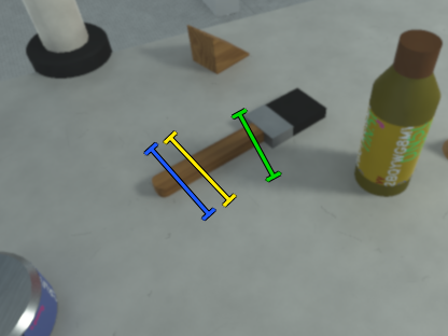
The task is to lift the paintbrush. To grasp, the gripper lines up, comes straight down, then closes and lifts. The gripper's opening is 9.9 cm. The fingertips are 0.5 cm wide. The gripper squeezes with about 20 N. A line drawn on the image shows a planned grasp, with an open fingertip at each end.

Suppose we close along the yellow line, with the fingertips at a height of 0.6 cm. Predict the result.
It's held firmly, and lifts cleanly.
